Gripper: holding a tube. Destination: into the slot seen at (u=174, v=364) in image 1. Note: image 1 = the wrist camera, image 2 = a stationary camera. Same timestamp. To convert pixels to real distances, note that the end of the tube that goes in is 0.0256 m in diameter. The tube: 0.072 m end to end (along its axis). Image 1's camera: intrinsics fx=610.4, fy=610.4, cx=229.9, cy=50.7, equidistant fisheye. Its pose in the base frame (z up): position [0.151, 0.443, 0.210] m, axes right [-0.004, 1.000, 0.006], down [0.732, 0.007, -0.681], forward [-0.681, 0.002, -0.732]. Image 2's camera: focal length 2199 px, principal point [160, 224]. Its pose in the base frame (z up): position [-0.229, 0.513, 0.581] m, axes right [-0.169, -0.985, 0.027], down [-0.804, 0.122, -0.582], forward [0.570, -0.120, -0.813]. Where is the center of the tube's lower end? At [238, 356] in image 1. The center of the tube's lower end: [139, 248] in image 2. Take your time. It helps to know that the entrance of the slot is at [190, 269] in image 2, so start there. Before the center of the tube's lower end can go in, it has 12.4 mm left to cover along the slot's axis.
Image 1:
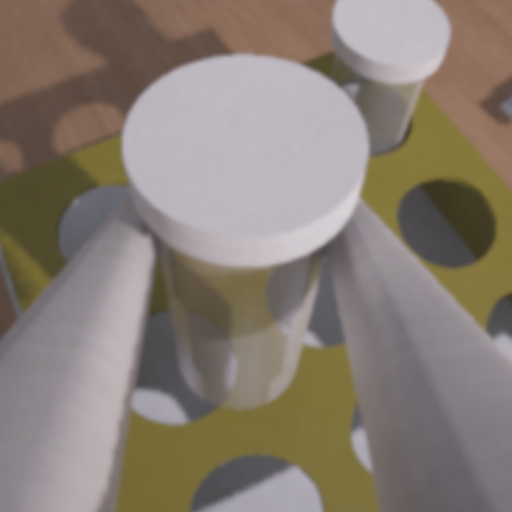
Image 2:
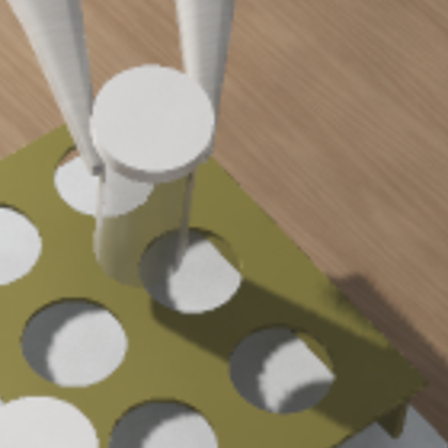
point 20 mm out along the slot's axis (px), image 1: [167, 342]
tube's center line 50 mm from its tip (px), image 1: [242, 231]
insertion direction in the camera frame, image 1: [-0.01, 0.68, 0.73]
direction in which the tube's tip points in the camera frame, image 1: [0.00, 0.78, 0.63]
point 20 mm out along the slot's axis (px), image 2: [193, 228]
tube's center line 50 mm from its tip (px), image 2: [148, 160]
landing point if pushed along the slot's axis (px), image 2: [139, 273]
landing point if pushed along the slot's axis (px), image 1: [237, 368]
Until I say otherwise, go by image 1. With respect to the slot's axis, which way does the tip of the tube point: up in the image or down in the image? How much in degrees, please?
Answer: down, 8°
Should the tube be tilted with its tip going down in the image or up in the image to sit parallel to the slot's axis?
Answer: up
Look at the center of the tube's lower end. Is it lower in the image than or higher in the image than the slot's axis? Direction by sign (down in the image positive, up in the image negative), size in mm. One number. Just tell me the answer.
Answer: 0.9
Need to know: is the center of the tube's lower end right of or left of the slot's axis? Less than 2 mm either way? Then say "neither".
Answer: right
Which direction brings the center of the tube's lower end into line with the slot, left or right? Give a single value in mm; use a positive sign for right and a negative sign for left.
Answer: -14.7
